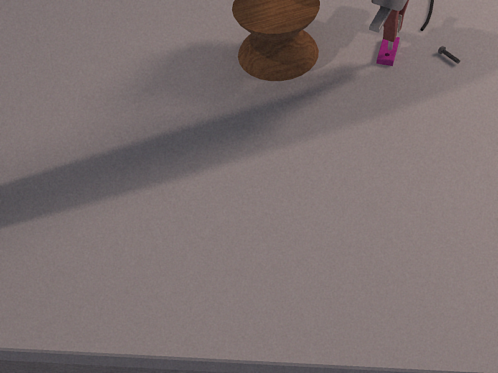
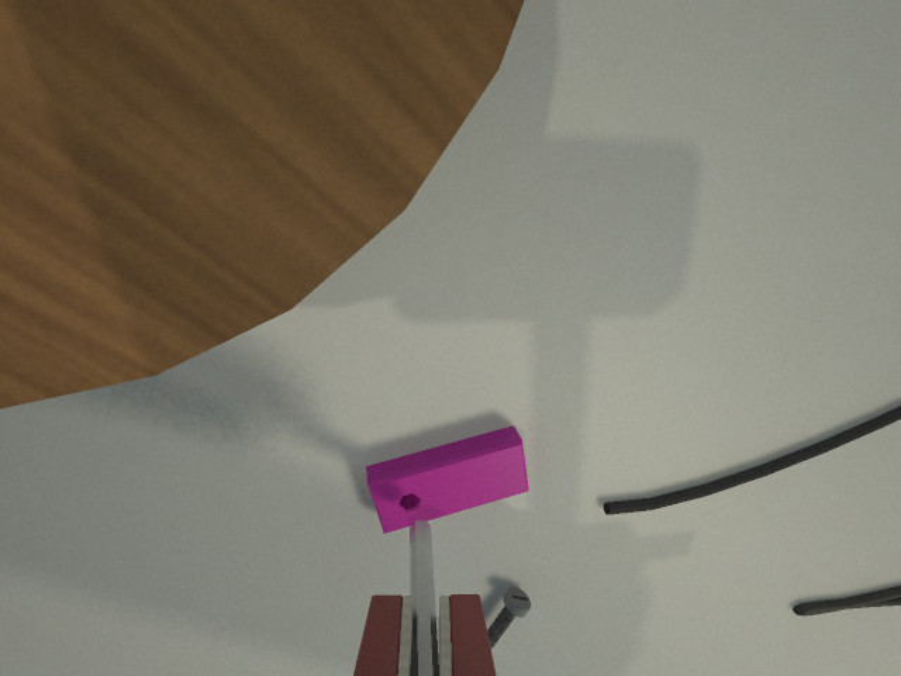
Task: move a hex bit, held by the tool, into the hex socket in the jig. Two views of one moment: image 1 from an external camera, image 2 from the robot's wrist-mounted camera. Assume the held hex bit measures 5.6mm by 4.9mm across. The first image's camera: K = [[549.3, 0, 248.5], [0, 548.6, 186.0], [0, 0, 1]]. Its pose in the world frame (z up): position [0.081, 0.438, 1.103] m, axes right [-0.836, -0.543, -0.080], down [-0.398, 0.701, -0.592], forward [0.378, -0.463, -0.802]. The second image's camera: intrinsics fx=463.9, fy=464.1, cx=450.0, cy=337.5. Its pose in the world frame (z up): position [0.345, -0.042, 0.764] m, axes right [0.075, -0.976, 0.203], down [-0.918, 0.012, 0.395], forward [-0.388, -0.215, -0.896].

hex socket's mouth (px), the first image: [387, 54]
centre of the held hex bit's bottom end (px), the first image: [389, 49]
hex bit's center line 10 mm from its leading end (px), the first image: [390, 42]
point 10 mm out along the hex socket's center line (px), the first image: [388, 47]
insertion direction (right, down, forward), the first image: [0.08, 0.59, 0.80]
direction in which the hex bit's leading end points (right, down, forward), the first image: [0.13, 0.50, 0.86]
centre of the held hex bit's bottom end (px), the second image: [420, 526]
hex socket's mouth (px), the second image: [409, 503]
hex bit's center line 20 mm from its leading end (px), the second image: [422, 594]
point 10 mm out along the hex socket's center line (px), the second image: [414, 530]
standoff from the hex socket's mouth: 0.69 cm
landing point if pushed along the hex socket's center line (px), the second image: [416, 507]
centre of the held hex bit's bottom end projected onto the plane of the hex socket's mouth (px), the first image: [389, 53]
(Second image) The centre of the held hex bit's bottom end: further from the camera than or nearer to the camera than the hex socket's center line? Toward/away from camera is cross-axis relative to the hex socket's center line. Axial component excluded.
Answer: further
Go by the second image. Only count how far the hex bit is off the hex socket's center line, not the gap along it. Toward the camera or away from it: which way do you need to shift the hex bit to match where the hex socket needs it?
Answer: Toward
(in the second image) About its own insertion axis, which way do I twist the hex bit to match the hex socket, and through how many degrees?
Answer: Counterclockwise, through 13 degrees.
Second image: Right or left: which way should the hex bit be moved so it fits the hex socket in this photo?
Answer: left
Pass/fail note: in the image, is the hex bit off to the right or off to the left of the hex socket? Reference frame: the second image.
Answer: Off to the right
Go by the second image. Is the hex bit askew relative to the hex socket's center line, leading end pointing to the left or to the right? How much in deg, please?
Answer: right, 7°
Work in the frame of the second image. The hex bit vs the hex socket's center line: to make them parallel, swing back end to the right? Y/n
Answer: yes
